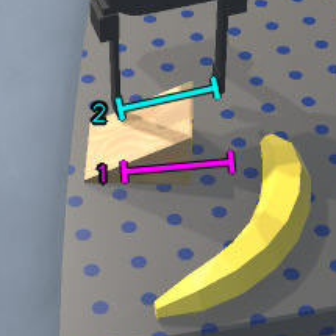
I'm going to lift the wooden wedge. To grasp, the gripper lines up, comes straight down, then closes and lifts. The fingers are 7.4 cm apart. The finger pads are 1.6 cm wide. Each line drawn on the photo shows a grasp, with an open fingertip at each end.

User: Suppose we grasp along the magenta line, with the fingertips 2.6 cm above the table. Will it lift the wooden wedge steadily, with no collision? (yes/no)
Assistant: no
